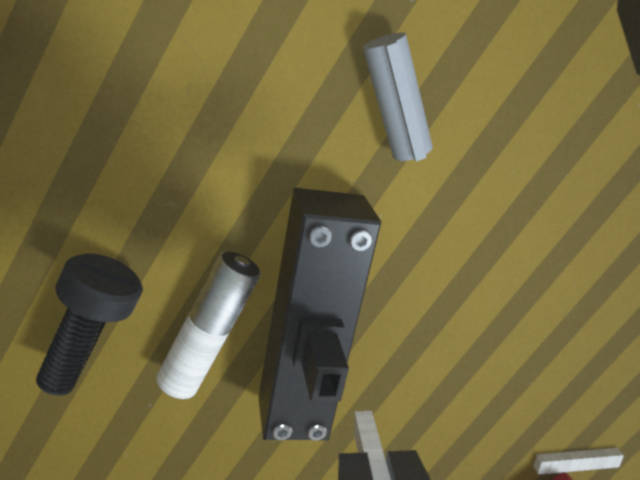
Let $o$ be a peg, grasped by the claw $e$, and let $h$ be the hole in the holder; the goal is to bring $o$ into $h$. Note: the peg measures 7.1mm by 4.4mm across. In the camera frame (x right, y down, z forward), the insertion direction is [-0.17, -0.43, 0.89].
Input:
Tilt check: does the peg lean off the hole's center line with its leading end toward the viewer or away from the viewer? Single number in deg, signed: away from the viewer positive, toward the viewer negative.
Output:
8

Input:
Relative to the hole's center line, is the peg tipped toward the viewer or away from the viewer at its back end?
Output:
toward

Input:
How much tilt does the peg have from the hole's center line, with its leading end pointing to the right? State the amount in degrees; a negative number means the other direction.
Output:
3

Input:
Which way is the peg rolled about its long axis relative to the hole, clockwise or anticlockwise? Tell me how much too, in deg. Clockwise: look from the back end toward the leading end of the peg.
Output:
anticlockwise, 9 deg

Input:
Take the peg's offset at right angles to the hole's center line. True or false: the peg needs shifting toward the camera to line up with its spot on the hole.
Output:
True

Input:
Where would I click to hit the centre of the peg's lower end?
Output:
[362, 422]

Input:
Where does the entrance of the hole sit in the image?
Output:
[329, 385]

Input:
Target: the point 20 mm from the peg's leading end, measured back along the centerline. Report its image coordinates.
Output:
[376, 477]

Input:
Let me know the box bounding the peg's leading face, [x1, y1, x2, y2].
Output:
[353, 410, 371, 433]

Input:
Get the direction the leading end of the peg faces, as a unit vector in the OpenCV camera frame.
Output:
[-0.08, -0.32, 0.94]

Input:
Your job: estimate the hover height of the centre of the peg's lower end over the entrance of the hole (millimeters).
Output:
10.7 mm

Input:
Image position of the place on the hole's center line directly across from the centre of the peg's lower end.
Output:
[337, 412]

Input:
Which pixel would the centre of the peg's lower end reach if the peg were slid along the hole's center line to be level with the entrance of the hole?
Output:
[353, 394]
